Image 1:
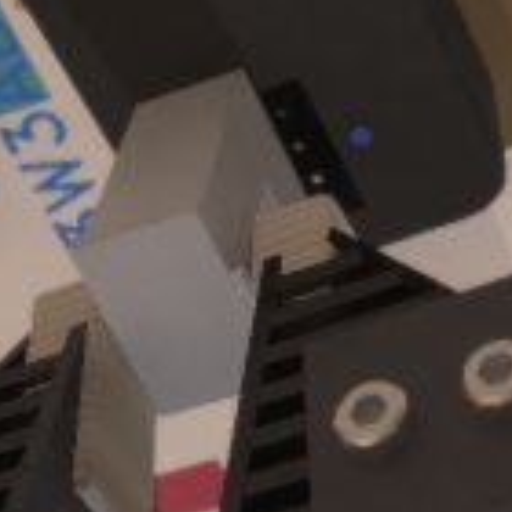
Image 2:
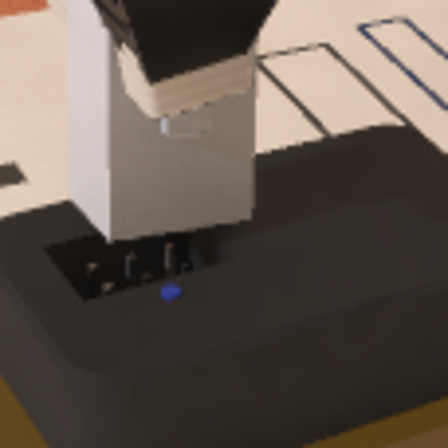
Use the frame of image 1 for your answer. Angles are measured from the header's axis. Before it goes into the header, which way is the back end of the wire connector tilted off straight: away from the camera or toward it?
The back end is tilted 4° toward the camera.

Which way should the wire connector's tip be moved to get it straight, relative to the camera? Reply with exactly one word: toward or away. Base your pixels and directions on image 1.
toward

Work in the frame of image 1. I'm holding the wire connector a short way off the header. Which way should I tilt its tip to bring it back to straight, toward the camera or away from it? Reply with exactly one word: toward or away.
toward

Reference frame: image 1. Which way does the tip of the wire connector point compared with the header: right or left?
Right

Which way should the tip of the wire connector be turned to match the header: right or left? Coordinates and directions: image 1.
Left

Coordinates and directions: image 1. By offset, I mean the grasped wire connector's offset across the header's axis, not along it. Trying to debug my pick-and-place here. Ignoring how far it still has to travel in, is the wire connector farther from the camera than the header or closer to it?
Closer

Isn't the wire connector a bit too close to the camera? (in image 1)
Yes

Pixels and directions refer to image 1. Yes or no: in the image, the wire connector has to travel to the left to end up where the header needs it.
No

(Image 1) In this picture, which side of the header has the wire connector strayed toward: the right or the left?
It has strayed toward the left.
